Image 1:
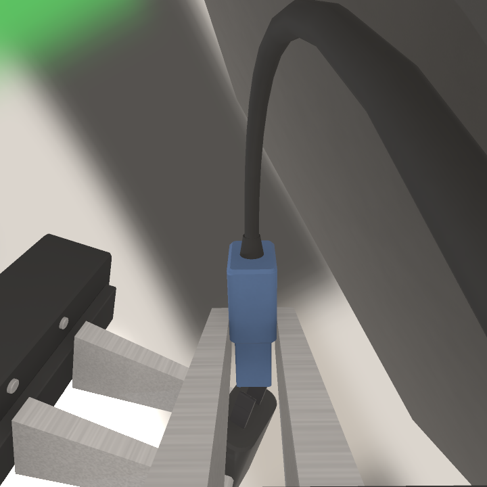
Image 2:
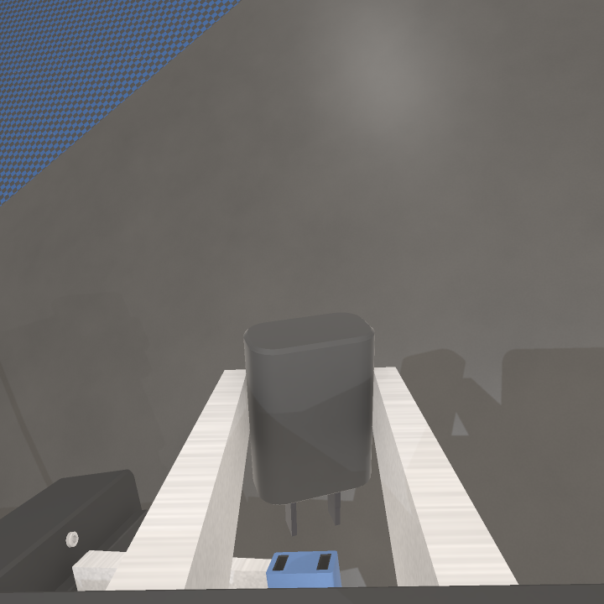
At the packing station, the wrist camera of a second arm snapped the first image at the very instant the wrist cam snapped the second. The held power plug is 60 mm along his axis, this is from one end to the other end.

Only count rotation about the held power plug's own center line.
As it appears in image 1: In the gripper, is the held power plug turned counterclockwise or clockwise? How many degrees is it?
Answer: clockwise, 18 deg

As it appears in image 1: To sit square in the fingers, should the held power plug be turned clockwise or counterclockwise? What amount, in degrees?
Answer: counterclockwise, 18 deg
